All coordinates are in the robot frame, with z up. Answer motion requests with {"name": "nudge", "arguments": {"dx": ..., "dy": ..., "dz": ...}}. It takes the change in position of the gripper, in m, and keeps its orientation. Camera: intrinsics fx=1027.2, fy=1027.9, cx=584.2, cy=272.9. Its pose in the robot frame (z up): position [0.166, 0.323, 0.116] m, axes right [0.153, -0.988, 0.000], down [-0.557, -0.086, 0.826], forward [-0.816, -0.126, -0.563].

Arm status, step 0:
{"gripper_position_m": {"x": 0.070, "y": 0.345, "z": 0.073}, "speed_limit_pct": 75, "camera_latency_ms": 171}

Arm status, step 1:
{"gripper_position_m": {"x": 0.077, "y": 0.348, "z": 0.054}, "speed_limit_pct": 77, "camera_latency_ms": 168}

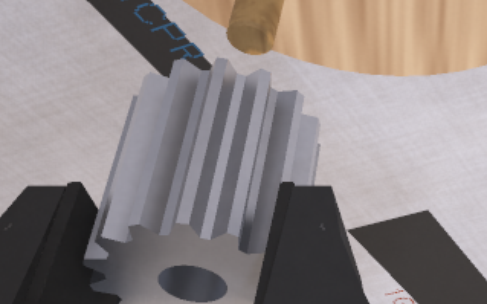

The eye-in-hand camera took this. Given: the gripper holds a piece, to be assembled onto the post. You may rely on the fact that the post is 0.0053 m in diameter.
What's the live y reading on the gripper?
0.348

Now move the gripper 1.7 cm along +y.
{"name": "nudge", "arguments": {"dx": 0.000, "dy": 0.017, "dz": 0.000}}
